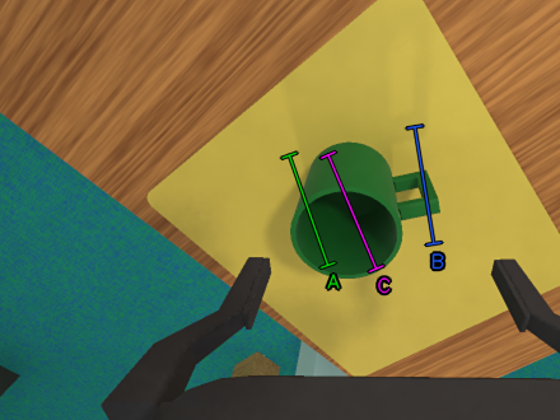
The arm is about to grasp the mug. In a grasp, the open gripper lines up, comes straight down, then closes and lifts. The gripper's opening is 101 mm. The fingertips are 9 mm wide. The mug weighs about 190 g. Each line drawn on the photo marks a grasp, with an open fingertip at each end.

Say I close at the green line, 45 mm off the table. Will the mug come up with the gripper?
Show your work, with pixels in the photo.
Open fingertips: (289, 155) and (327, 265)
Way in: clear.
The fingers overlap it by 35 mm from their tips.
They meet a corner or a slope.
That's too steep for friction to hold.
Answer: No
